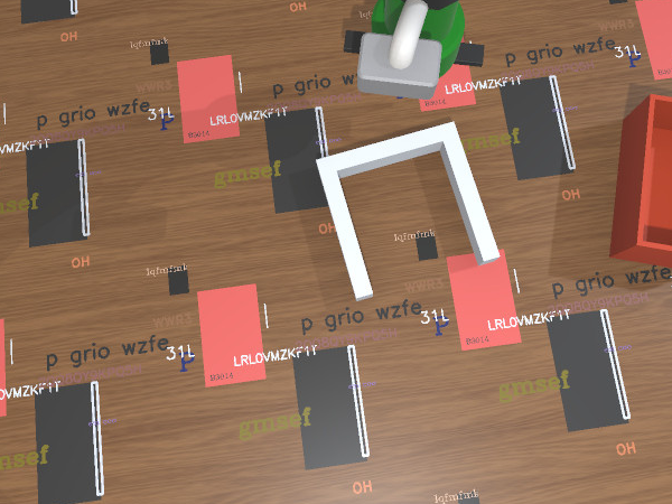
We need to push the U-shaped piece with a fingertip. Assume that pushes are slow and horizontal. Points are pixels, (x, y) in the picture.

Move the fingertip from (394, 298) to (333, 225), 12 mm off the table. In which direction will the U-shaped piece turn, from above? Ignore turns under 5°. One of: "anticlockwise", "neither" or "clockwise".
clockwise
